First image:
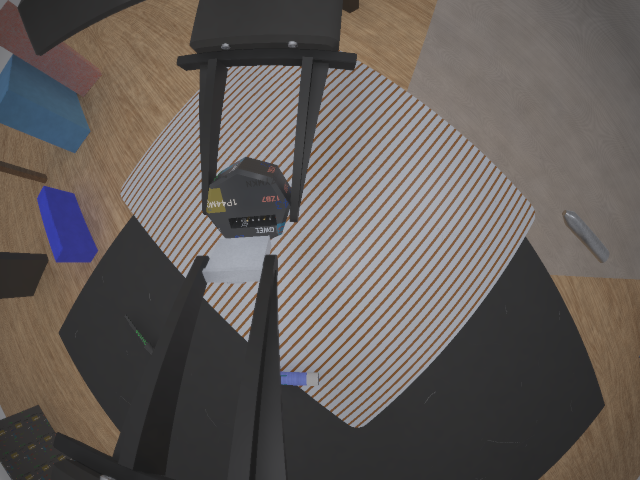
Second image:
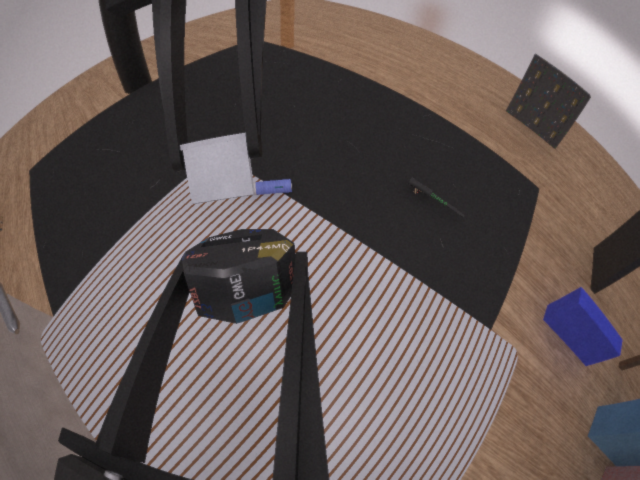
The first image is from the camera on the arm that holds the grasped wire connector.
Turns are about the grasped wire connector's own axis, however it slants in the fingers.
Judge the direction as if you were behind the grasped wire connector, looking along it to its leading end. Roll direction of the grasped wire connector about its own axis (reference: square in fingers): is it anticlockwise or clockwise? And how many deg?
Anticlockwise, 3 deg
